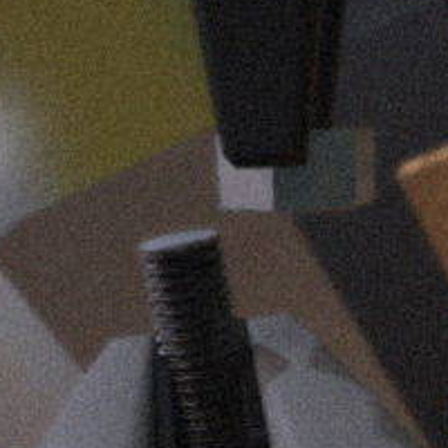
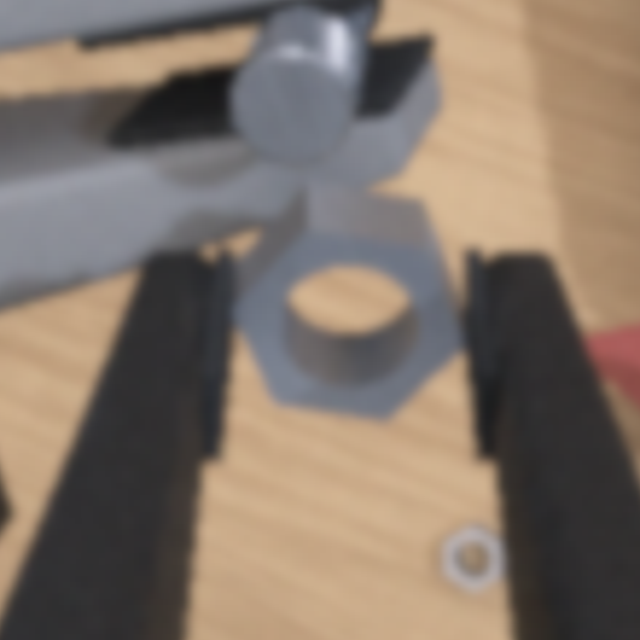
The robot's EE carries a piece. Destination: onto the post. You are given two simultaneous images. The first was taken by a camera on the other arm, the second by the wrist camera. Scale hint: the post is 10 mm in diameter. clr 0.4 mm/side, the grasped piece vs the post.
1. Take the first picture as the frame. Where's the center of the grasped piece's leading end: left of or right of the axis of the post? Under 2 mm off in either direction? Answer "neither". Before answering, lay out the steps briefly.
Leading end at [299, 206], post at [179, 238]
Gap along the axis ≈ 1.2 mm
Pushed straight on, it lands at [300, 216]
Its miss has a component of 122.6 px right
Scale that way ≈ 8.56 px/mm
Offset = 122.6 / 8.56 = 14.3 mm
Answer: right

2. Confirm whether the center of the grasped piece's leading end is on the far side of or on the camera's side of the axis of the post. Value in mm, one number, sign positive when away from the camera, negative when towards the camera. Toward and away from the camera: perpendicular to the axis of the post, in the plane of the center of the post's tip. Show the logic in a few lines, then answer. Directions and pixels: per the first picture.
The first picture: leading end at [299, 206], post at [179, 238]
The second picture: leading end at [348, 275], post at [291, 109]
Let g be the gap along the axis, d the offset away from the first picture's camera, and s the offset to the right in the first picture
s ≈ 14.3 mm
In the first picture it looks 1.3 mm out along the axis: 0.99 g + 0.13 d - 0.01 s = 1.3
In the second picture it looks 8.0 mm across the axis (right is positive): 0.89 d + 0.45 s = 8.0
Solving: g = 1.2 mm, d = 1.8 mm
Answer: +1.8

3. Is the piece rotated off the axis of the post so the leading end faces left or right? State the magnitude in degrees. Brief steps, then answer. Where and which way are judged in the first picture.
Leading end at [299, 206]
10 mm back along its center line: [295, 117]
If it were straight, that would be at [286, 118]
The difference has a component of 9.7 px right
At about 8.74 px/mm, that's 9.7 / 8.74 = 1.1 mm
Its tail end leans asin(1.1 / 10) = 6° that way, so its leading end points left
Answer: left, 6°
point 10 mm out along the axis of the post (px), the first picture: [163, 150]
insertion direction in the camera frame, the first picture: [0.15, 0.94, 0.30]
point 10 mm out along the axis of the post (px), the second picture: [280, 150]
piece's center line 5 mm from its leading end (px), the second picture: [348, 306]
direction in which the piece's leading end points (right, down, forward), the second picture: [0.00, -0.49, 0.87]
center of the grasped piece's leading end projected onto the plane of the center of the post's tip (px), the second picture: [349, 269]

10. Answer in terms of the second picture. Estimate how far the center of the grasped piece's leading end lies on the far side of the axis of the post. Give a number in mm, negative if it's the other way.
+12.6
